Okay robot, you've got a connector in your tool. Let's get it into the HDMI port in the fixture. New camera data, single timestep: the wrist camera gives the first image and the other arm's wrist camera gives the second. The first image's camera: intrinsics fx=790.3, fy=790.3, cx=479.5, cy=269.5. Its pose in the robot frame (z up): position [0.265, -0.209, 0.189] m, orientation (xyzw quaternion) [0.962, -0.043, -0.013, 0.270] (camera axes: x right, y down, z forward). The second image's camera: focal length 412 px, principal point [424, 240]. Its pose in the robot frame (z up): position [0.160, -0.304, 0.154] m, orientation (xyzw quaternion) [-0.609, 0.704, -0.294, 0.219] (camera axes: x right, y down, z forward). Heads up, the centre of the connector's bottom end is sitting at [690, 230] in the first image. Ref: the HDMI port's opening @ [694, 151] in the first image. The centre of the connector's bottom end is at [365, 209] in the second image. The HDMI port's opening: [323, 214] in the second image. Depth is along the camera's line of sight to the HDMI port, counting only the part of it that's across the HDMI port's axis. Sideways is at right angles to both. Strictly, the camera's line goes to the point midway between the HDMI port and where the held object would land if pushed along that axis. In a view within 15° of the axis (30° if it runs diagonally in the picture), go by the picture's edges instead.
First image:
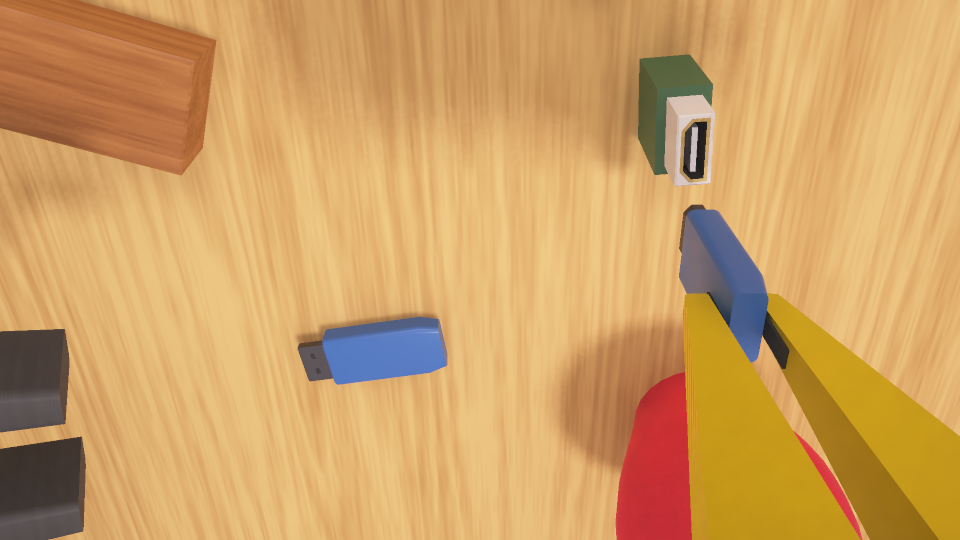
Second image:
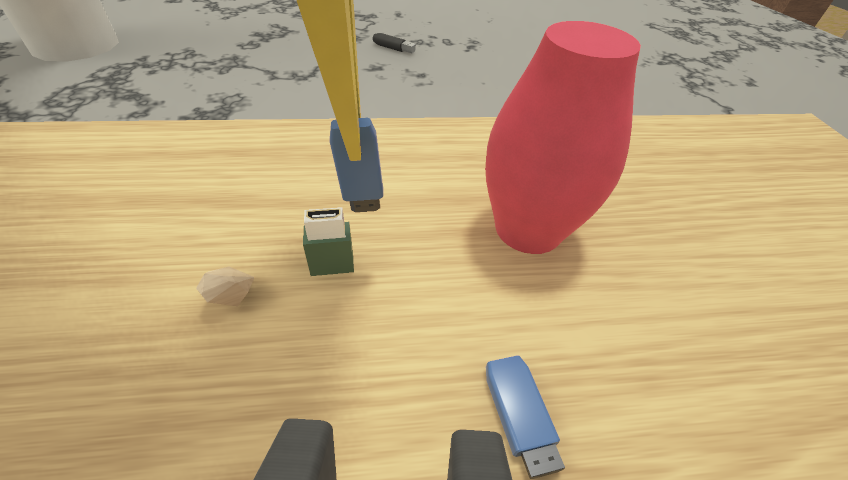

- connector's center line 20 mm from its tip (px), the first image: [710, 266]
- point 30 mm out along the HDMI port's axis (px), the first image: [728, 208]
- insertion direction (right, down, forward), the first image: [0.00, -0.52, 0.85]
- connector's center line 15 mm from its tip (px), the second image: [361, 184]
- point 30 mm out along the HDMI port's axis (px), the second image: [314, 163]
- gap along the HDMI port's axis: 1.9 mm
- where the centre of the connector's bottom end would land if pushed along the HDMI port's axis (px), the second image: [366, 211]
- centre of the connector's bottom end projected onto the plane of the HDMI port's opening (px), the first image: [688, 226]
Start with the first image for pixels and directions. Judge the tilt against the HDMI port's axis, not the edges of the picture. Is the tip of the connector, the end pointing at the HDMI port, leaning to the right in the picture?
No
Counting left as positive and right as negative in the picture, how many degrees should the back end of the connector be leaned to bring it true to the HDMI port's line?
2°
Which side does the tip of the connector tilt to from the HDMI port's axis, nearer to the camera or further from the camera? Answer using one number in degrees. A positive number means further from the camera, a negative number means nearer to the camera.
4
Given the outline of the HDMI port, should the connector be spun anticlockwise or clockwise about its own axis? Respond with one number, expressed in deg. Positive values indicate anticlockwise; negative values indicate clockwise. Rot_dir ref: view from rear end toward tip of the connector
5
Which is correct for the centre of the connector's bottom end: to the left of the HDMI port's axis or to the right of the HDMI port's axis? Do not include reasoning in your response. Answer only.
left
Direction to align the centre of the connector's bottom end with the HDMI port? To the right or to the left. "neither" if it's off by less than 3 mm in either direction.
right
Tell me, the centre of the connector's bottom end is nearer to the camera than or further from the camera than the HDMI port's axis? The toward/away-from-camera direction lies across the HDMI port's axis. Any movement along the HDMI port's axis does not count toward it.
further
